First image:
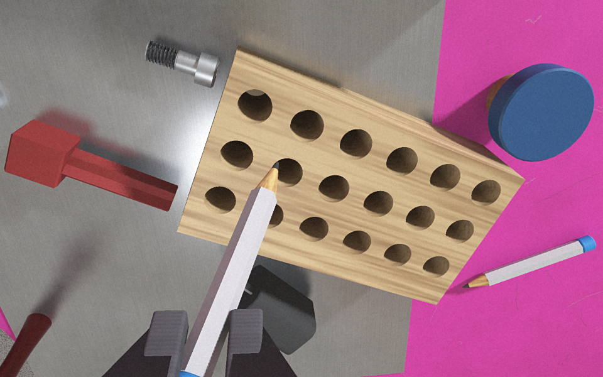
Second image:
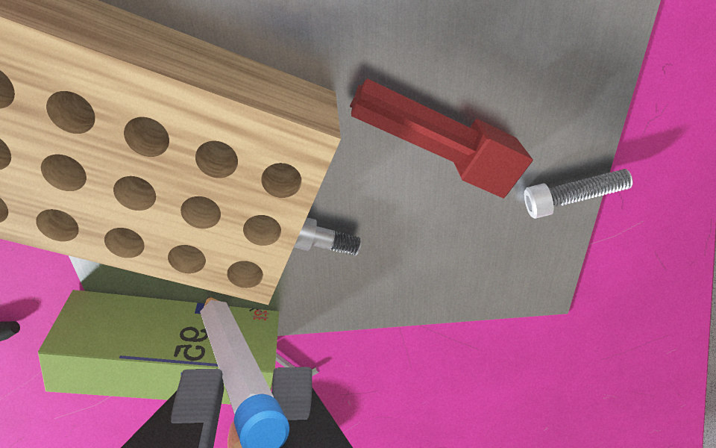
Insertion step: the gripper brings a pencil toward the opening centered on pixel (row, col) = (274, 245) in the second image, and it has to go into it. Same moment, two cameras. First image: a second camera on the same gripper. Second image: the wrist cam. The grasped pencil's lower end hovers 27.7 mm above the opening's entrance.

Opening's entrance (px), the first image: [254, 106]
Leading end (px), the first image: [277, 162]
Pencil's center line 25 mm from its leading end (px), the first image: [256, 215]
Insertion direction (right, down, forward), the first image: [-0.08, -0.47, 0.88]
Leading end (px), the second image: [208, 298]
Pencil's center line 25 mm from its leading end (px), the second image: [219, 323]
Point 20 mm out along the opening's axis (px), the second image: [239, 309]
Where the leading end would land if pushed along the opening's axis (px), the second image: [220, 249]
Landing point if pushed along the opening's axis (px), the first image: [275, 136]
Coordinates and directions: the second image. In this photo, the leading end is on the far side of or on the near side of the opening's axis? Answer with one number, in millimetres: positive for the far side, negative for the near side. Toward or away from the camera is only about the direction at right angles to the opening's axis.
-11
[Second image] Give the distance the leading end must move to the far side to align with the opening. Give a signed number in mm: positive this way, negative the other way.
11
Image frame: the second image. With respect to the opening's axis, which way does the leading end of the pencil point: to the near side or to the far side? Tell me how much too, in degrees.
27° to the far side
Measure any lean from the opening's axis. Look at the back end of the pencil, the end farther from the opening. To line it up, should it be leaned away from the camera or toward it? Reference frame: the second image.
Away
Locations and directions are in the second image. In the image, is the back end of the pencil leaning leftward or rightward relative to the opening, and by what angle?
Rightward, 12°
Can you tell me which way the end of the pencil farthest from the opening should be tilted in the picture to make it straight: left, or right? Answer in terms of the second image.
Left
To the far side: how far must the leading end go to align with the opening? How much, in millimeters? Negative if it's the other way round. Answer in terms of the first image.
-13
